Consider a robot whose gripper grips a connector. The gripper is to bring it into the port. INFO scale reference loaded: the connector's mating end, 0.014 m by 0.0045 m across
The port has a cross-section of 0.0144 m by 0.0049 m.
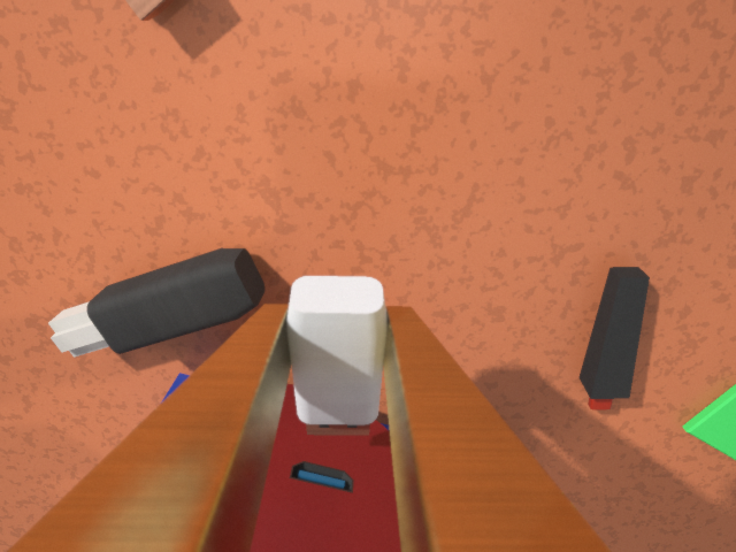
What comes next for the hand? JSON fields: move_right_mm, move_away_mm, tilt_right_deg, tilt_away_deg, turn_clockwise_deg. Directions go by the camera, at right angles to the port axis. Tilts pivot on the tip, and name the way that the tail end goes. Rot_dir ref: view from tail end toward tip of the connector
{"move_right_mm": 0.4, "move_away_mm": -2.7, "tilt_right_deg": 10, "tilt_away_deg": 19, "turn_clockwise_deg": 6}
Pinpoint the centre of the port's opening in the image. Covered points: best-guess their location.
(322, 475)
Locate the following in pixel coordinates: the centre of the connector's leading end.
(338, 426)
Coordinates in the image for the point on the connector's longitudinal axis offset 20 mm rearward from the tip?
(337, 376)
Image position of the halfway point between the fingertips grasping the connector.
(337, 333)
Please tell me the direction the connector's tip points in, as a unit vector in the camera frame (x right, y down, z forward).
[-0.03, 0.71, 0.70]
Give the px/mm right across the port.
4.2
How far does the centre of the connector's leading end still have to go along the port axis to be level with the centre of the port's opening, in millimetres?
13.6 mm
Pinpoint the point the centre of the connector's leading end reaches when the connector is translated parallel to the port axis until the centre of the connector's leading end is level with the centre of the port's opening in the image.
(324, 466)
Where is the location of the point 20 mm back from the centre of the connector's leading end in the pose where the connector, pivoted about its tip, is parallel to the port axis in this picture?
(362, 359)
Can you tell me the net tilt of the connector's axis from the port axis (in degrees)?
22
